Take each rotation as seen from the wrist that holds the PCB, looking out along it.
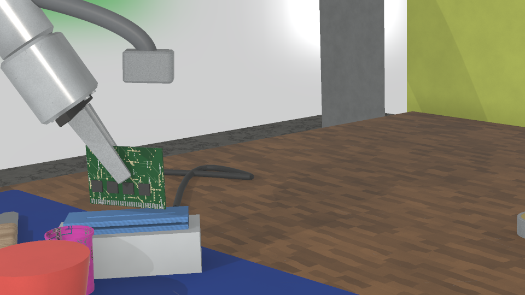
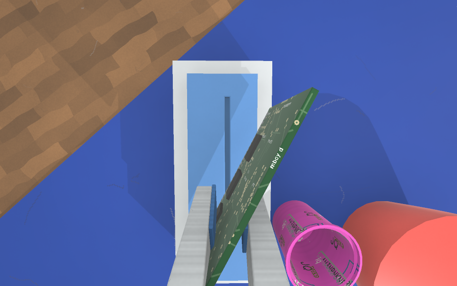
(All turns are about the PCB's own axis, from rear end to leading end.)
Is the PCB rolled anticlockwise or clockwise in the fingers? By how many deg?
clockwise, 27 deg
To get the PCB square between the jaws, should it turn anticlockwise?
yes
